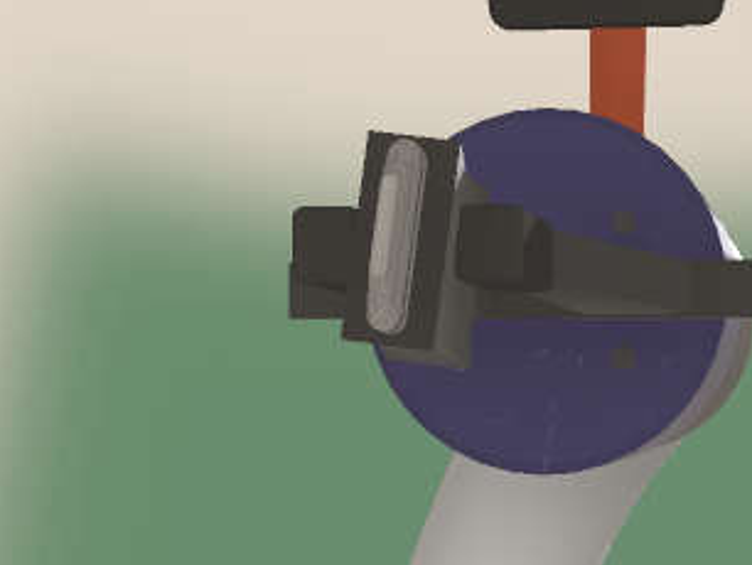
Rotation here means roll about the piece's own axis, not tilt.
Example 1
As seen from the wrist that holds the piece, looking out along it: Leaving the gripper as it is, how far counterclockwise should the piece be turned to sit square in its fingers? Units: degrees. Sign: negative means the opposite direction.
-7
